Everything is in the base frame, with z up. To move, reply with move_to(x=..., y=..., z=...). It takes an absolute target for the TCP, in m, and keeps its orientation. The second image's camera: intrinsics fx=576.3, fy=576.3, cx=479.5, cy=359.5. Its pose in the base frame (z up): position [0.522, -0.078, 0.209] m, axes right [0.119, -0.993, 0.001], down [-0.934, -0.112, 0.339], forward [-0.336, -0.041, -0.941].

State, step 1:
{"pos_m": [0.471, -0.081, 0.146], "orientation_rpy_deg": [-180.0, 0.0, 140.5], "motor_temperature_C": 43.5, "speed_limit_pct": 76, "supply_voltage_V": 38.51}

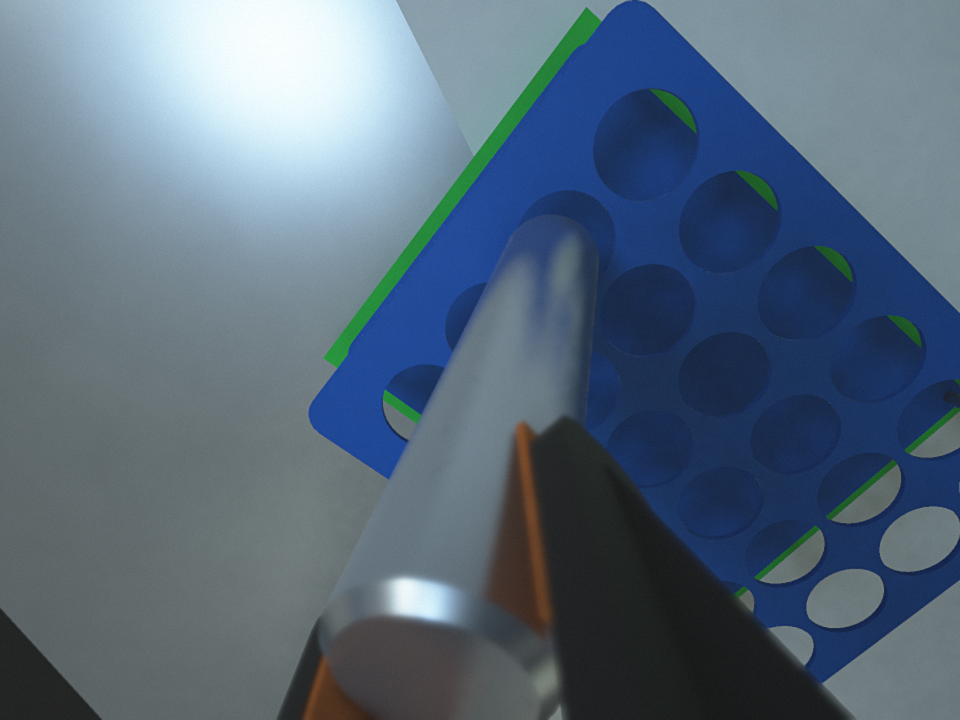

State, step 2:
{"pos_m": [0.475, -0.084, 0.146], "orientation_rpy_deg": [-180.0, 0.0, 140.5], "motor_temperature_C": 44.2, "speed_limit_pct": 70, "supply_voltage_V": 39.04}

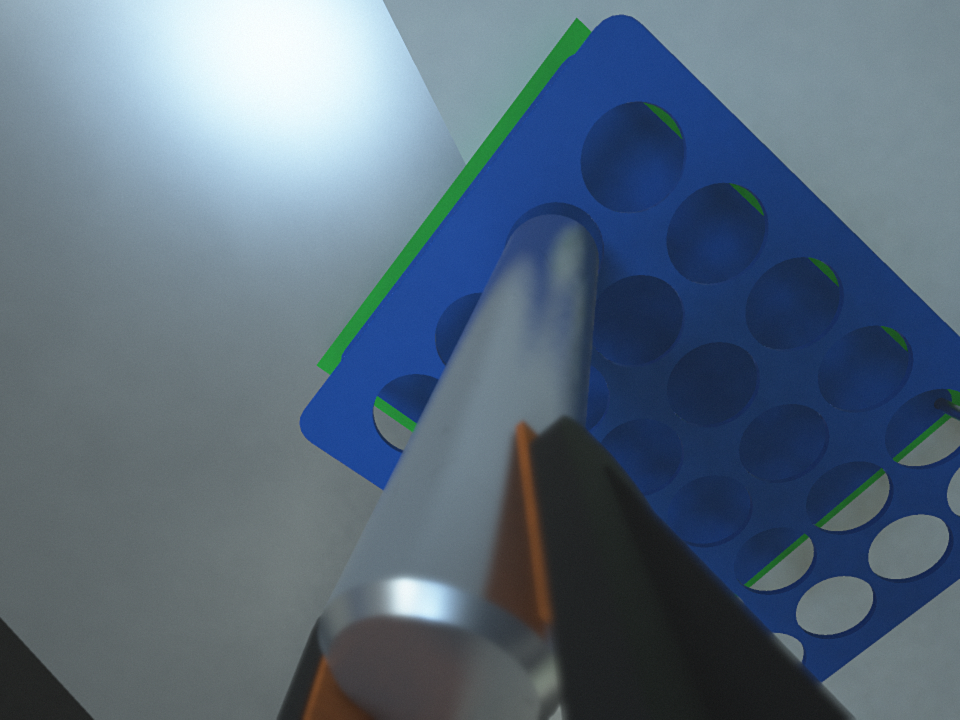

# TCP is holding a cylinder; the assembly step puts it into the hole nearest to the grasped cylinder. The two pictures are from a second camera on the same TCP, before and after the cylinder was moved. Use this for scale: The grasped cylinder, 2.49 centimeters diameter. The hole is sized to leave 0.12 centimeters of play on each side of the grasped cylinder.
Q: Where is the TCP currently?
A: [0.475, -0.084, 0.146]
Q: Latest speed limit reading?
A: 70%
